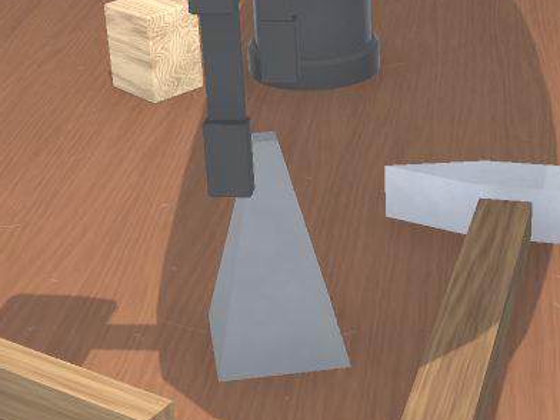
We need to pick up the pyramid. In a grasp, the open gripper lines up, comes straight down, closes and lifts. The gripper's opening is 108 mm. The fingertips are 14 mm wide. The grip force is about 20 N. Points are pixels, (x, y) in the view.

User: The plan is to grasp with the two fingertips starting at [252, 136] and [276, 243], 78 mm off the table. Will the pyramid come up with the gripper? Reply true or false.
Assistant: true
